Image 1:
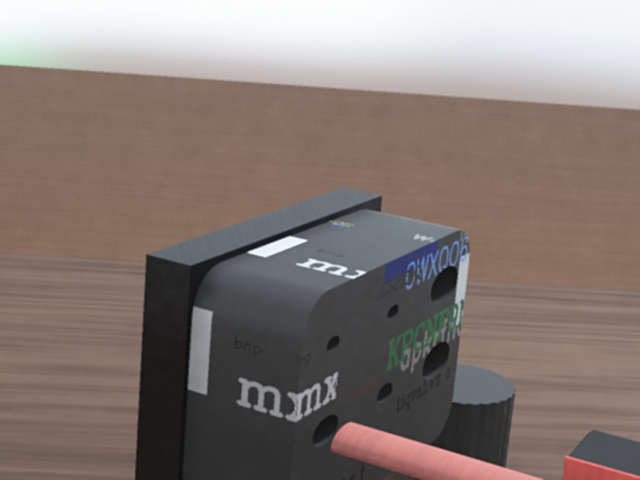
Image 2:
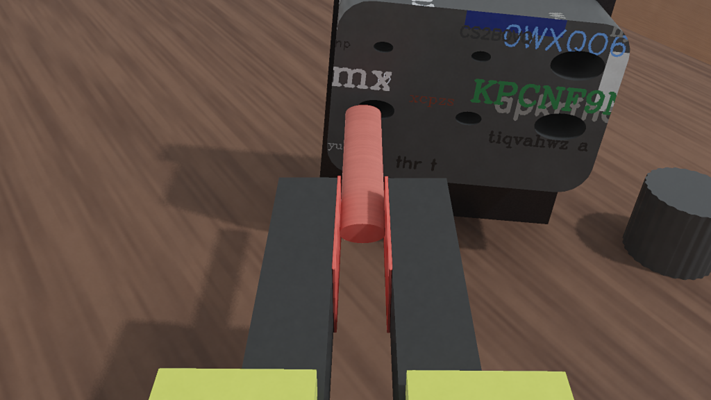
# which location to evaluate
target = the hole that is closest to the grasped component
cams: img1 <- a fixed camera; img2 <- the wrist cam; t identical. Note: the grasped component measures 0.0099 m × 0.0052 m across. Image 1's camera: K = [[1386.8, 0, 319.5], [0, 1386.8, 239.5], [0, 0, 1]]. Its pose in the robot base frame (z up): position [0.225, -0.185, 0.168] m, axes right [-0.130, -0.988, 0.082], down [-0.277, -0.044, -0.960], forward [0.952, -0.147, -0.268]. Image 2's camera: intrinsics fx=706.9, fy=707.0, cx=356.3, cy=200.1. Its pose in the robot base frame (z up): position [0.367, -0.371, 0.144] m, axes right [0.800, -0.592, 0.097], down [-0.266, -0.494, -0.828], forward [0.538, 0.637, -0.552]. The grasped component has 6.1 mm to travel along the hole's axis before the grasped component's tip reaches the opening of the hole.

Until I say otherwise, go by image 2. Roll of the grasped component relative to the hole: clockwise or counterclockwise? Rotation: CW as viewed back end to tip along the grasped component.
counterclockwise
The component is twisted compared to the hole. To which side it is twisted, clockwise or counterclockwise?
Counterclockwise
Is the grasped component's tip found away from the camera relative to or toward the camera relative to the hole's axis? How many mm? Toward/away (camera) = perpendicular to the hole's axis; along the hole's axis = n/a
toward, 2.0 mm
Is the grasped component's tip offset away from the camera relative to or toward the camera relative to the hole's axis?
toward
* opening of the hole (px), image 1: (325, 430)
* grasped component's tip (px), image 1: (343, 437)
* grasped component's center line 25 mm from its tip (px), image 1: (454, 471)
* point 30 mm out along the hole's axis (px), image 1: (456, 470)
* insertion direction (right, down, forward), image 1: [-0.87, -0.20, 0.46]
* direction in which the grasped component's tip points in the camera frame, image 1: [-0.87, -0.20, 0.46]
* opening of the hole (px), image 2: (375, 109)
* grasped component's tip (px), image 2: (363, 113)
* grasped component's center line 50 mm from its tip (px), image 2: (362, 214)
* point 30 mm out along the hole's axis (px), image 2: (377, 162)
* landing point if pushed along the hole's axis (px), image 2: (363, 103)
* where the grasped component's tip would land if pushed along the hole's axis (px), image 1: (317, 429)
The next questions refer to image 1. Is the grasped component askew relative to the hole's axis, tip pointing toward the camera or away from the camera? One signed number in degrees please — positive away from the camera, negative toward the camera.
0.0
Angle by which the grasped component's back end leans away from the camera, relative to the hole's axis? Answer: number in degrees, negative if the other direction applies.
0.0
